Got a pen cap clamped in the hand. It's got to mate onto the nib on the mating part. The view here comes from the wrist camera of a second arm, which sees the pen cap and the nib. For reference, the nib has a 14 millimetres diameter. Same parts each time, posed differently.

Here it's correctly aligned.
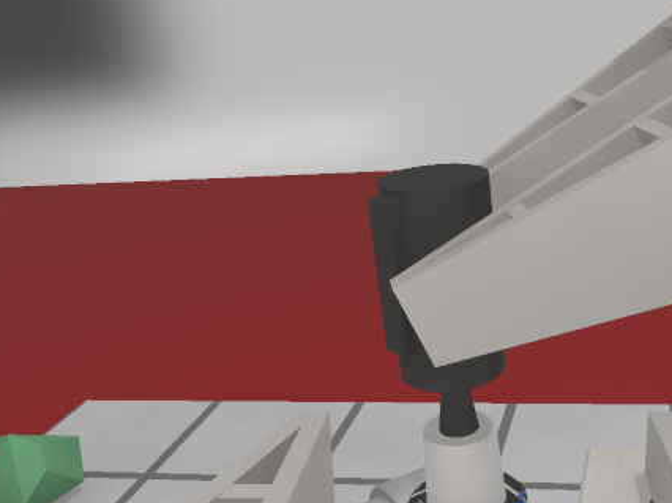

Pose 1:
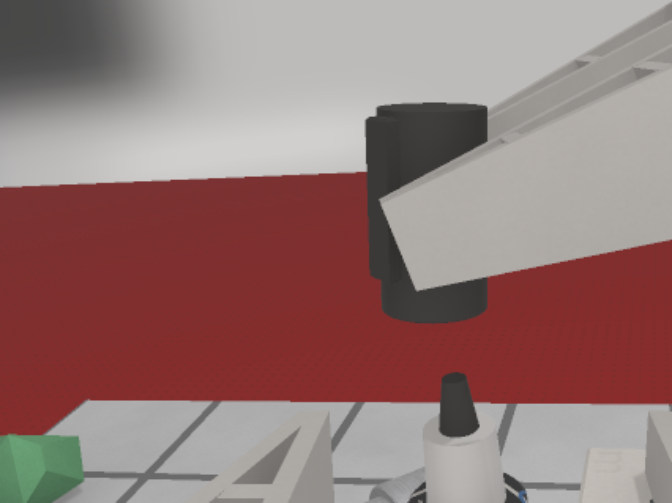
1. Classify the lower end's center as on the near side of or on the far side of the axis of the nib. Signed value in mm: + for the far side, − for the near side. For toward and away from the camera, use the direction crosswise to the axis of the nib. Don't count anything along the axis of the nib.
3
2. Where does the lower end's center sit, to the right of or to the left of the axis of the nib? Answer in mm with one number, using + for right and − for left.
-2
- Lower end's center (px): (434, 307)
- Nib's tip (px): (453, 377)
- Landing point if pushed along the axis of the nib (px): (441, 372)
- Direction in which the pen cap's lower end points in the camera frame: [0.00, 0.97, 0.22]
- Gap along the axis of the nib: 12 mm

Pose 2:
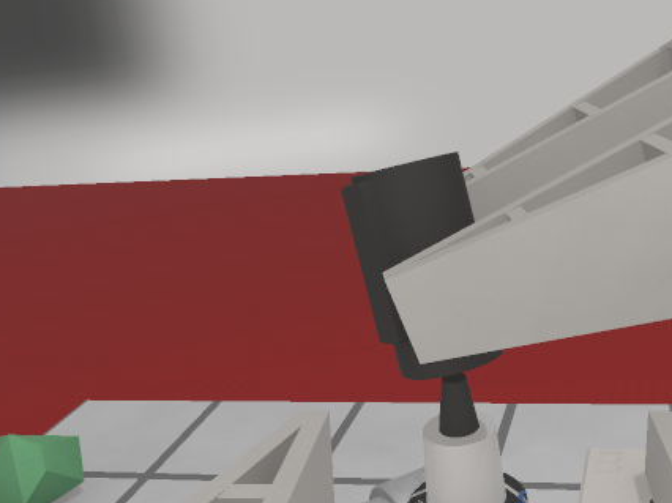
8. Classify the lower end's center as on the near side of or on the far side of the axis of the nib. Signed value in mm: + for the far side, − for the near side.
-2
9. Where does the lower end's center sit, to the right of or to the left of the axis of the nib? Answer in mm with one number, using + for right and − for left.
0
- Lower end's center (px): (453, 361)
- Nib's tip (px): (453, 377)
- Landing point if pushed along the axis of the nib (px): (455, 383)
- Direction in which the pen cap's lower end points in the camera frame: [0.23, 0.97, 0.12]
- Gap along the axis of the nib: 4 mm

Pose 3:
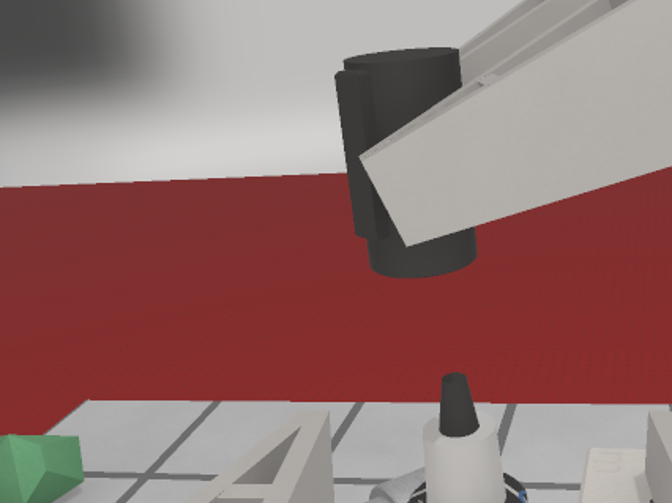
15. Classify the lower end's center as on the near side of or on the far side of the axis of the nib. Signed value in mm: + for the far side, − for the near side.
2
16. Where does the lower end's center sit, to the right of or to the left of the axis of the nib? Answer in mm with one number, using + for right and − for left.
-3
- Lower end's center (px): (424, 260)
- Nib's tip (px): (453, 377)
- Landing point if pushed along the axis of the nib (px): (436, 374)
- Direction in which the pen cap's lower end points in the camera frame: [0.08, 0.95, 0.30]
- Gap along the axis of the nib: 21 mm

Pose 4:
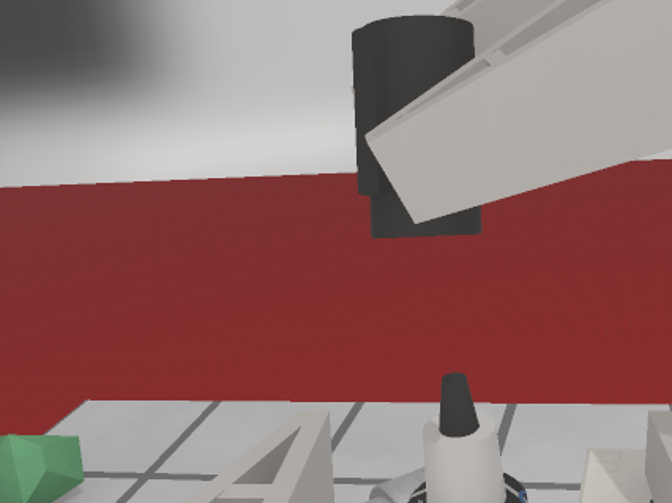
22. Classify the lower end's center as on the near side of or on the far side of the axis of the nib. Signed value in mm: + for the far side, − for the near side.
0
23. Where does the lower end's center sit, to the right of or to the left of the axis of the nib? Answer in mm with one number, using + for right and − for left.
-2
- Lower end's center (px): (426, 236)
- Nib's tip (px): (453, 377)
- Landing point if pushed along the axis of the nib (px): (442, 379)
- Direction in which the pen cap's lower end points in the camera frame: [0.04, 1.00, 0.01]
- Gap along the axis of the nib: 25 mm
